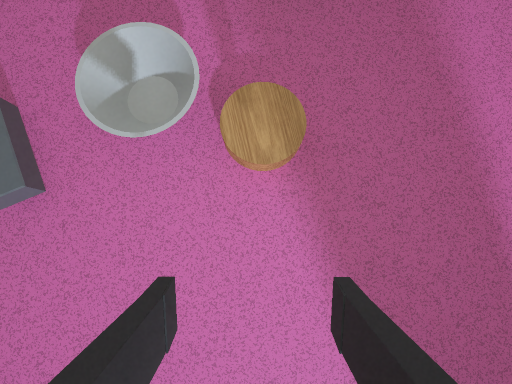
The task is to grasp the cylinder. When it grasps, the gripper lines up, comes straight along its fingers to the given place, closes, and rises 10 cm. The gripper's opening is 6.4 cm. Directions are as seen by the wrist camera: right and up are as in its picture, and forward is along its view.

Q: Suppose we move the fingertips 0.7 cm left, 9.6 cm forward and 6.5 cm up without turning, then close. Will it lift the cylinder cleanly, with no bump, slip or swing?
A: No.
